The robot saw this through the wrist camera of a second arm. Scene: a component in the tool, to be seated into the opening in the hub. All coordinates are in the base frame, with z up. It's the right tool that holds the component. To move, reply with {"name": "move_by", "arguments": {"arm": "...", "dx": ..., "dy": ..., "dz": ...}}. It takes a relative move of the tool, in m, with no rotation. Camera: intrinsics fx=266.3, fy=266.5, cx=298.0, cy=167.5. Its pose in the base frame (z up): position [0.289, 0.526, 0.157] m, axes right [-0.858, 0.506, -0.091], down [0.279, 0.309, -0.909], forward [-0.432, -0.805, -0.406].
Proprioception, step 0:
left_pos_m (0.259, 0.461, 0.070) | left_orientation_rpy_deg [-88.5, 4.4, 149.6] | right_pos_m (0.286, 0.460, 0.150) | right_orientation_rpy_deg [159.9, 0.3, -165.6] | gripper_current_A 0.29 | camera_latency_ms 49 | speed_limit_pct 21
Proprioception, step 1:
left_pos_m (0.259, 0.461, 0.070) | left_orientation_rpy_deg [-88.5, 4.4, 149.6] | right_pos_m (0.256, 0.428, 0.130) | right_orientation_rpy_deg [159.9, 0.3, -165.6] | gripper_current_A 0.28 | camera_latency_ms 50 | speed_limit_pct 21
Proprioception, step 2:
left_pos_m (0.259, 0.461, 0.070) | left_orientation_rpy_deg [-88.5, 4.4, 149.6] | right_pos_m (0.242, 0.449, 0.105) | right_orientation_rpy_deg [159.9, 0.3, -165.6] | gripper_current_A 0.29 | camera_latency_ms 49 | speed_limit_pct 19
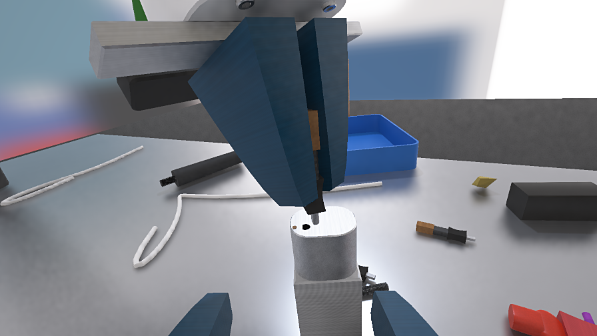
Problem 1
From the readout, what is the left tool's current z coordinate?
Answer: 0.070 m
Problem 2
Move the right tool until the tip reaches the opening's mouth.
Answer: {"name": "move_by", "arguments": {"arm": "right", "dx": -0.002, "dy": -0.013, "dz": -0.011}}
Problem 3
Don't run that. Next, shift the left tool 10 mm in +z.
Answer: {"name": "move_by", "arguments": {"arm": "left", "dx": 0.000, "dy": 0.000, "dz": 0.010}}
